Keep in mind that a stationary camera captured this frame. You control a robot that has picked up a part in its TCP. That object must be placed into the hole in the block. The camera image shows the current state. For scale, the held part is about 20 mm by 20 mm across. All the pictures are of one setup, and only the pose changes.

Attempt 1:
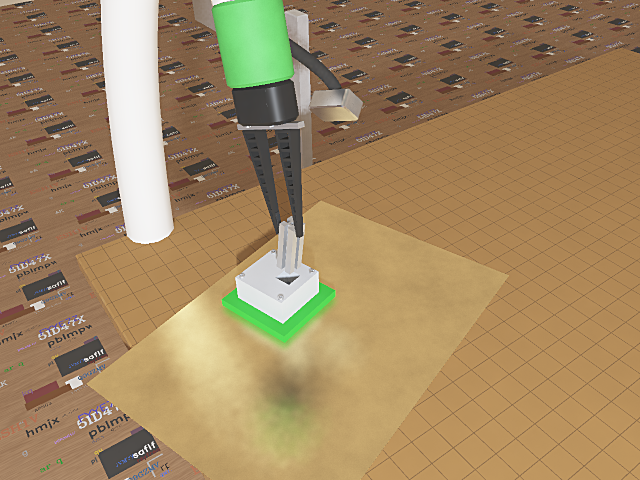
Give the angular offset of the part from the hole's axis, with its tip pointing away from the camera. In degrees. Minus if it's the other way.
0.6
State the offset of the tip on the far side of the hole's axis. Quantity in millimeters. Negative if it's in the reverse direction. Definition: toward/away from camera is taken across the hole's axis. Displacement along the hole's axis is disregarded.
4
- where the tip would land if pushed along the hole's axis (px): [289, 274]
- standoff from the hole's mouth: 12 mm

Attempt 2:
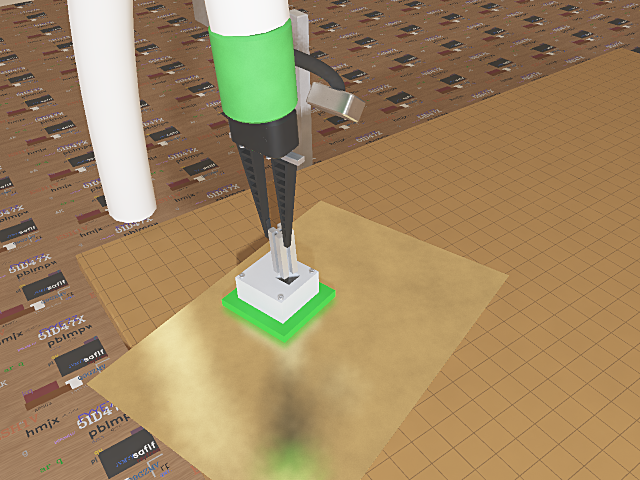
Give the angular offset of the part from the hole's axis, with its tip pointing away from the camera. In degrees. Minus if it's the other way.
3.6
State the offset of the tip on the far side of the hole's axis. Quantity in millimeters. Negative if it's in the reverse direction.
-1
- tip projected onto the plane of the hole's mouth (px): [286, 277]
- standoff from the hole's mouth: 10 mm

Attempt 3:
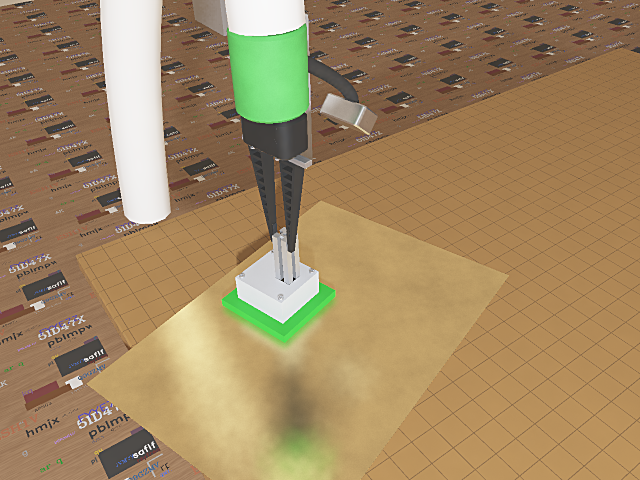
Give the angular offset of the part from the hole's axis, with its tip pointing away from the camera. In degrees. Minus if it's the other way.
0.4
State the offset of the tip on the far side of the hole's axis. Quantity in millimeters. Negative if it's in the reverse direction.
0
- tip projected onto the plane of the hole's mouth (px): [288, 276]
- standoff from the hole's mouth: 0 mm

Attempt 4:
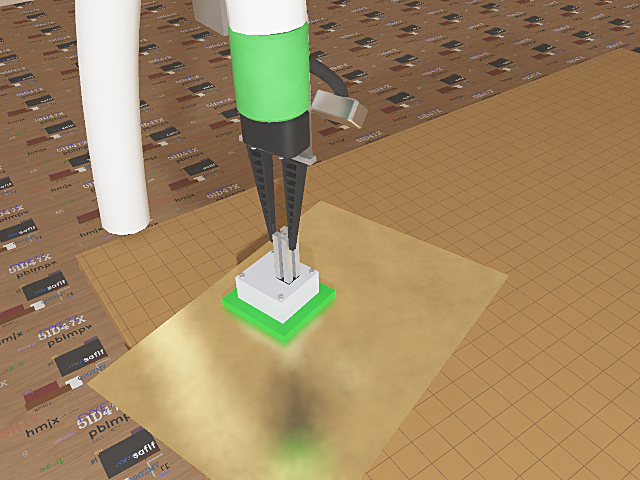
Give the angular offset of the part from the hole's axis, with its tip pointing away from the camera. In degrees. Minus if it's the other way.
0.2
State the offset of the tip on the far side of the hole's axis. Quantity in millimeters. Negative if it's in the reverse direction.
0
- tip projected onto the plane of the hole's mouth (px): [288, 276]
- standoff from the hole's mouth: 2 mm

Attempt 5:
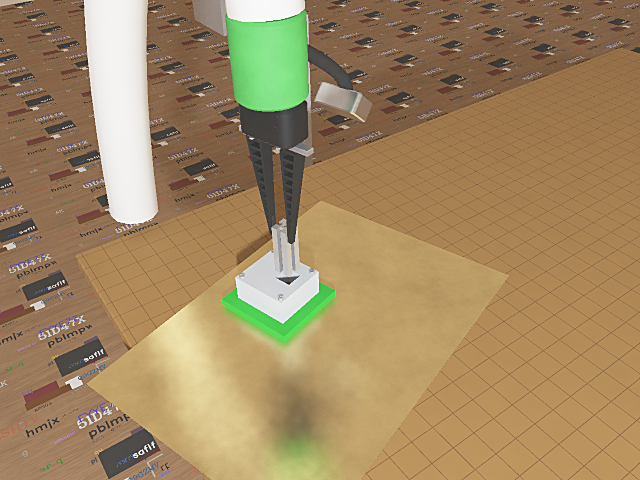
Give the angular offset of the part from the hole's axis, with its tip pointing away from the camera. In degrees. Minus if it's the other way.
0.0
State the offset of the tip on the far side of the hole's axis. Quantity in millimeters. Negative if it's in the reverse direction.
0
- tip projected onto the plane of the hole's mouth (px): [288, 276]
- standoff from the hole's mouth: 11 mm
